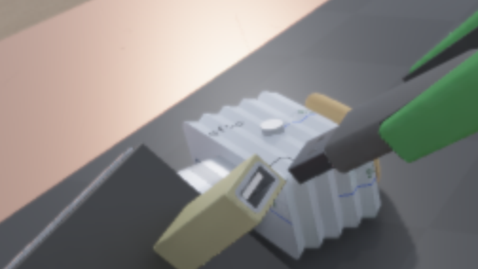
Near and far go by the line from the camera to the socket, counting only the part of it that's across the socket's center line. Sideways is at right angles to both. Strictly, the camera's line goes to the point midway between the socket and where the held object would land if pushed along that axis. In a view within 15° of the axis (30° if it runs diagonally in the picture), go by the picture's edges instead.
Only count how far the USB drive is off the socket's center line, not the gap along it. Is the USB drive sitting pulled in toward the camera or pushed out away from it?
Pulled in toward the camera, 1.2 mm.

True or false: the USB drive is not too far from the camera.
True

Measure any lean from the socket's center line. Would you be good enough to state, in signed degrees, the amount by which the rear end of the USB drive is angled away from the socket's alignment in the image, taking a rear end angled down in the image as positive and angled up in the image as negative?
+9°

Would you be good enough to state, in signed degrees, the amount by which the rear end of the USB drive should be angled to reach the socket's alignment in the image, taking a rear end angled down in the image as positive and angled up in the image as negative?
-9°

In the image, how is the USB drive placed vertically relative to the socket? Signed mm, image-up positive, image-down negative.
-1.8 mm
